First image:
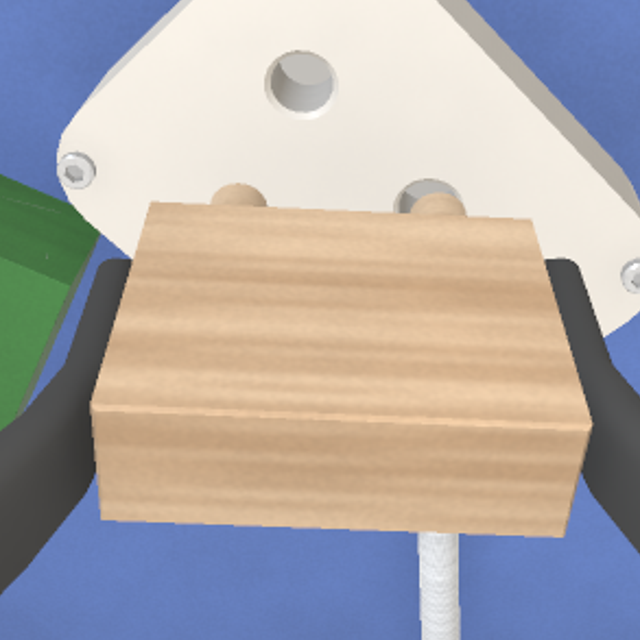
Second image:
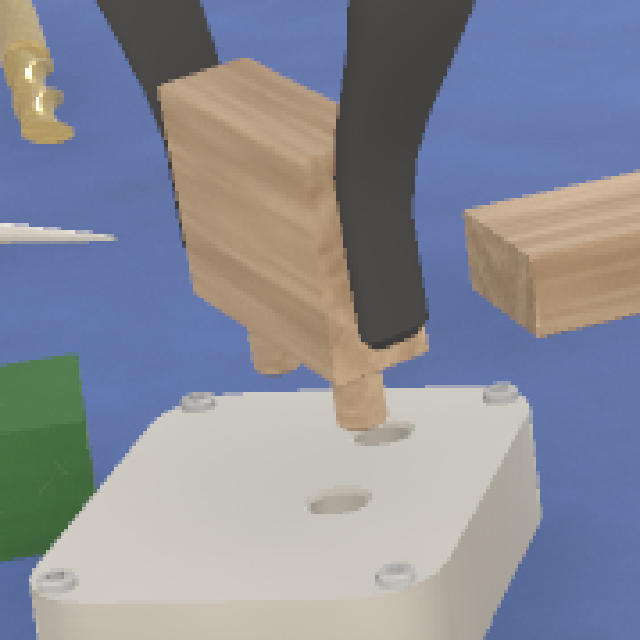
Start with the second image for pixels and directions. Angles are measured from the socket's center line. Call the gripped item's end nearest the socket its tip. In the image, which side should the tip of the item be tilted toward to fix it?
Left
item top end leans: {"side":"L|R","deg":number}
{"side":"L","deg":2.2}
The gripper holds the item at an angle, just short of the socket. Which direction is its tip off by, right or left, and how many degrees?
Right, 2.2 degrees
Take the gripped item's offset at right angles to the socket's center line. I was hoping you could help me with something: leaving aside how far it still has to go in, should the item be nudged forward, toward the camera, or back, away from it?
forward
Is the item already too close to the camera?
No
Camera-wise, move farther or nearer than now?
Nearer
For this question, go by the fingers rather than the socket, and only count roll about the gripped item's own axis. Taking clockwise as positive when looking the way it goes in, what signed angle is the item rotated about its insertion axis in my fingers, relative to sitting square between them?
3.2°
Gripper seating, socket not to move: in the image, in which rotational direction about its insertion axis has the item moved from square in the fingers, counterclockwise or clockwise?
Clockwise
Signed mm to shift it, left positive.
-4.4 mm
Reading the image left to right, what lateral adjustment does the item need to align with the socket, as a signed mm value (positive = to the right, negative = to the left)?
+4.4 mm
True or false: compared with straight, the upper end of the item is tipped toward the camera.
True
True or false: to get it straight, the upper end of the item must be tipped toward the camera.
False
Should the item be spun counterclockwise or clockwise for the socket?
Clockwise
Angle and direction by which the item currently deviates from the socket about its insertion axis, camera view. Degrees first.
42.9° counterclockwise
